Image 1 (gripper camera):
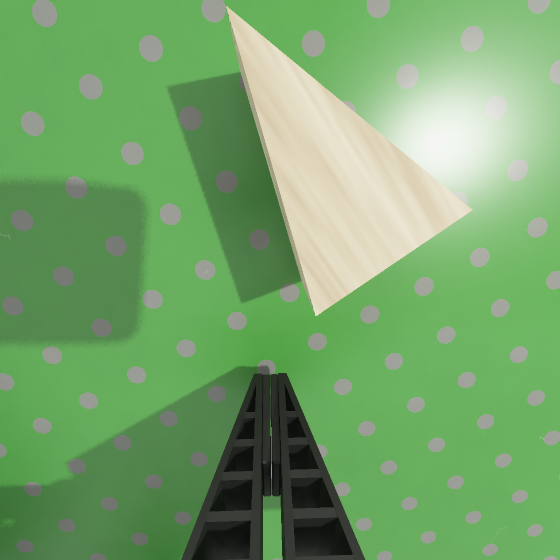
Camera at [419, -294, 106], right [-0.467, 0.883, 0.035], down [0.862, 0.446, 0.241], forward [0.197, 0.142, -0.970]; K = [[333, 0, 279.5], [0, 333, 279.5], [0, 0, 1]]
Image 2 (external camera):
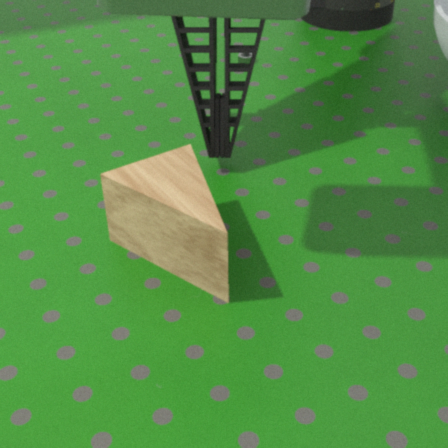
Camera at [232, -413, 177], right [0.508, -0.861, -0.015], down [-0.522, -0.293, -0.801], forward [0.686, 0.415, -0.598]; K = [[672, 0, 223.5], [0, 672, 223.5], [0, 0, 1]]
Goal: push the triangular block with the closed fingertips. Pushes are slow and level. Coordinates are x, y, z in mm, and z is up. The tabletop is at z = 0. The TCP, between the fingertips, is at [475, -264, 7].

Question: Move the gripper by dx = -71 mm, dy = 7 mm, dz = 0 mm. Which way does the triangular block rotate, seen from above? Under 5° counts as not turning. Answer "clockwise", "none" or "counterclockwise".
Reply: counterclockwise
